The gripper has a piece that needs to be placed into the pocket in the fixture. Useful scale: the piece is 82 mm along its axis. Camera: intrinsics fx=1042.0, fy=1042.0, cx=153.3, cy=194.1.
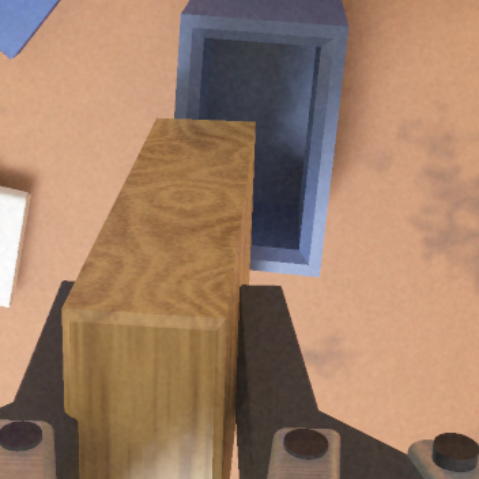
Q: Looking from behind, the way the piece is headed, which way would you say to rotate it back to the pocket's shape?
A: Clockwise.
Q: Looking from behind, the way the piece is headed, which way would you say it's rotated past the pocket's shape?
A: Counterclockwise.
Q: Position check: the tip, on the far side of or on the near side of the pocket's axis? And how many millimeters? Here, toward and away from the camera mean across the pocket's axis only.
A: far side, 13.4 mm
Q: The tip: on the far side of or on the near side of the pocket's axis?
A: far side
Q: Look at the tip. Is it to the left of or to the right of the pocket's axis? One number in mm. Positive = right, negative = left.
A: -6.4
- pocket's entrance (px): (252, 149)
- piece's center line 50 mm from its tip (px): (173, 333)
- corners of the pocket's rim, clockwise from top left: (203, 39), (321, 49), (299, 254), (188, 243)
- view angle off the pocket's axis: 17°
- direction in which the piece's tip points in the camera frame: [0.13, -0.32, 0.94]
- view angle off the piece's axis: 20°
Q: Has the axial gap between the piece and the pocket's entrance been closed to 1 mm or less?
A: yes
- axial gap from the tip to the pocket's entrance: 0.2 mm
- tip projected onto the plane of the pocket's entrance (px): (204, 211)
